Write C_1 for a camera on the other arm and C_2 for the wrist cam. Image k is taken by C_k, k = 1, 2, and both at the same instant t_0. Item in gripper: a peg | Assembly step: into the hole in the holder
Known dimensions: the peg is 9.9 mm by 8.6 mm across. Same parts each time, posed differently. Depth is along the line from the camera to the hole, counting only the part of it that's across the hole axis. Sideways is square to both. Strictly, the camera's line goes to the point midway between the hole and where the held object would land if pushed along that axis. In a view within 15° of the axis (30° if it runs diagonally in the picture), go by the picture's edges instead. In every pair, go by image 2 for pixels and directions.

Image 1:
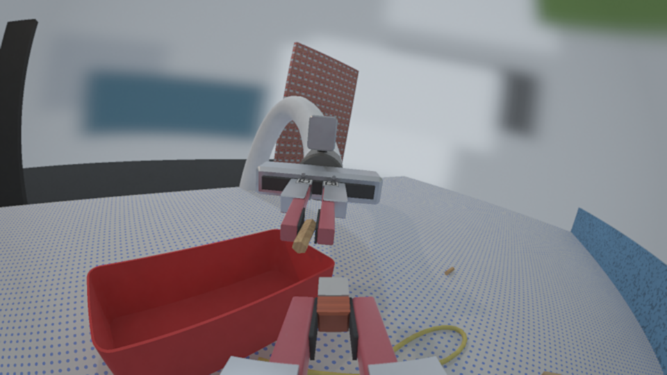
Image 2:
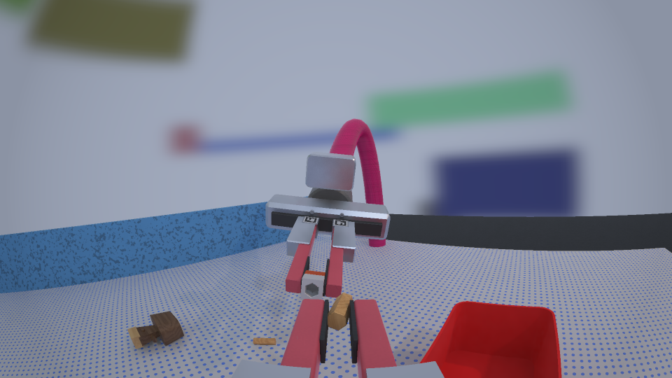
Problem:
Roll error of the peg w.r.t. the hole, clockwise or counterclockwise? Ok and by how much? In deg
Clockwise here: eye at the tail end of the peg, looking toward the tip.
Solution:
counterclockwise, 17°

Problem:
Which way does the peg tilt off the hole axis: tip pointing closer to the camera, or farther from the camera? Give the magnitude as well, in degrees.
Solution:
0°
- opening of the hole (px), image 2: (311, 290)
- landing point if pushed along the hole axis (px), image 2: (343, 285)
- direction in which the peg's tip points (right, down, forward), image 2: [0.17, 0.11, 0.98]

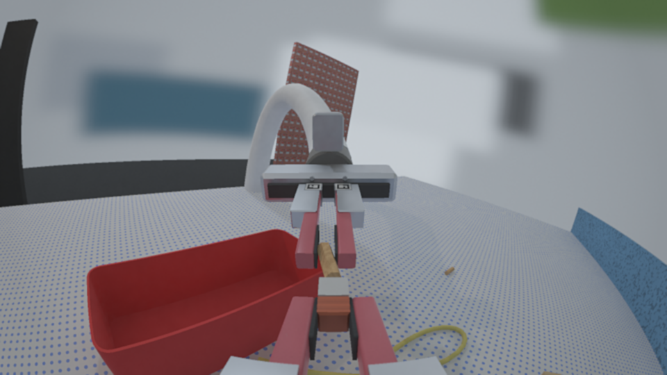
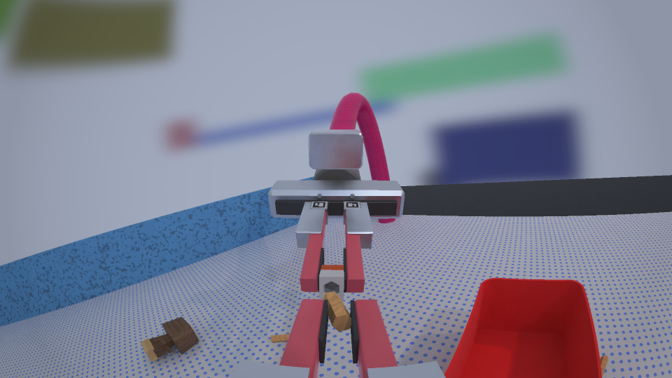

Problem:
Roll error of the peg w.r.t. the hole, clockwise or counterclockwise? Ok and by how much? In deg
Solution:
clockwise, 21°

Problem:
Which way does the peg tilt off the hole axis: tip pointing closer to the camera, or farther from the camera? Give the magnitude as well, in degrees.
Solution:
farther, 4°
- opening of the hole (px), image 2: (331, 289)
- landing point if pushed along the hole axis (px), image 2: (331, 291)
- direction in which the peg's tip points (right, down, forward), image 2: [-0.20, 0.04, 0.98]

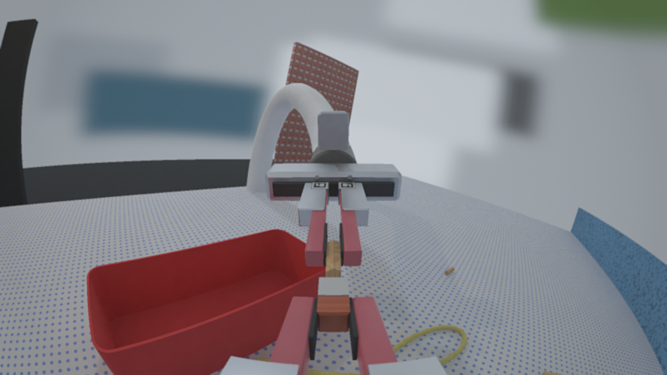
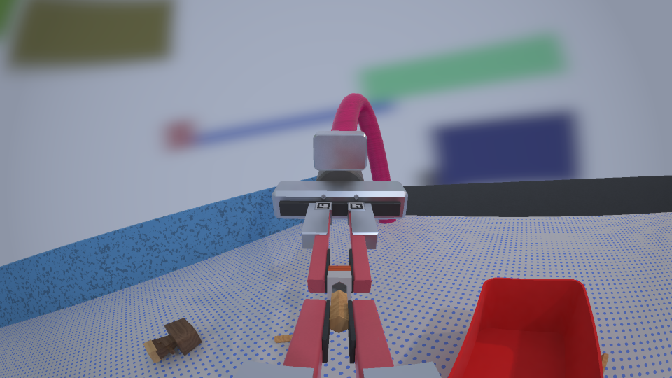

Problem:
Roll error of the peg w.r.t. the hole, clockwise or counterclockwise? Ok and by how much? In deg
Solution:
0°

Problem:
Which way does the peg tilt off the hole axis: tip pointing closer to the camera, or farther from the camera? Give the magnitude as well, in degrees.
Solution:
0°
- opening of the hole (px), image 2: (339, 289)
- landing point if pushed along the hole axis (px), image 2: (339, 289)
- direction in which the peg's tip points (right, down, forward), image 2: [0.02, 0.00, 1.00]

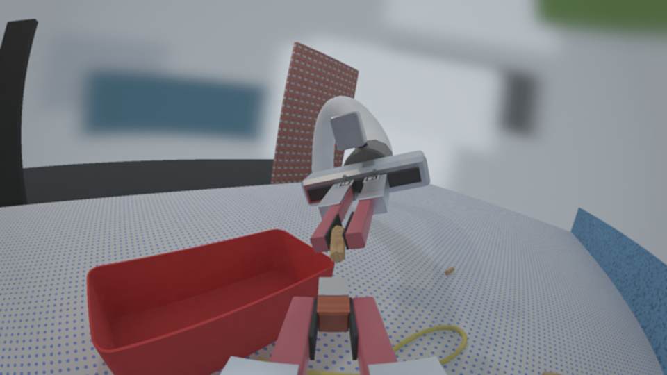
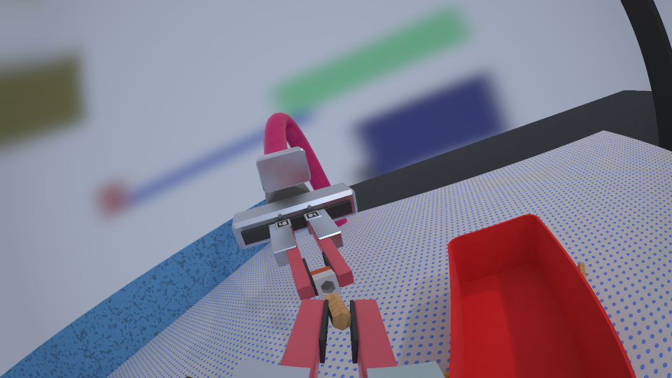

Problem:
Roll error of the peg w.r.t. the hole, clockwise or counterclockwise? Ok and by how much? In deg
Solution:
clockwise, 17°

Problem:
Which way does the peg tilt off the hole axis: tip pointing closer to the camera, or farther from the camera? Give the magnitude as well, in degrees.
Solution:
farther, 3°
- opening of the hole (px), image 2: (328, 287)
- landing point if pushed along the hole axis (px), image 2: (324, 286)
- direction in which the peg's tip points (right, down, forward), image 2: [-0.17, 0.11, 0.98]

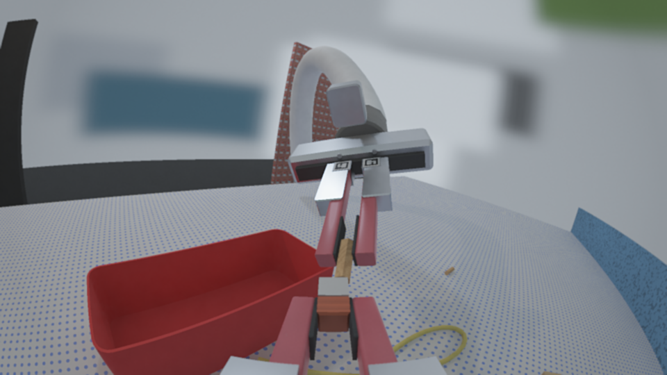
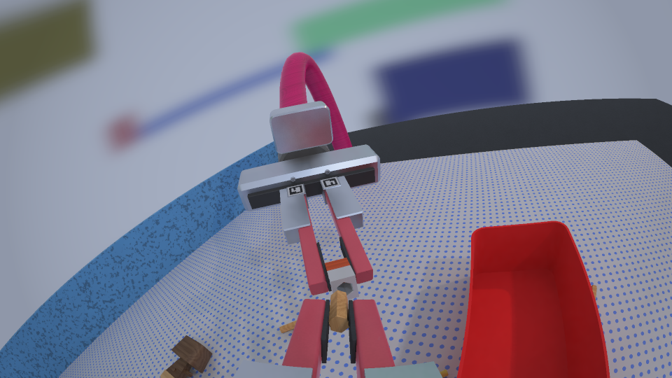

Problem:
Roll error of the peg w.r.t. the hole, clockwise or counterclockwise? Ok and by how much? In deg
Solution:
counterclockwise, 1°

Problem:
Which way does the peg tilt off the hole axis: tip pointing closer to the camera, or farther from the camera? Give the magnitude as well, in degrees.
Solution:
farther, 13°
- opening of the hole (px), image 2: (345, 289)
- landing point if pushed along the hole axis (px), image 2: (337, 291)
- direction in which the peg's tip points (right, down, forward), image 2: [0.02, 0.00, 1.00]
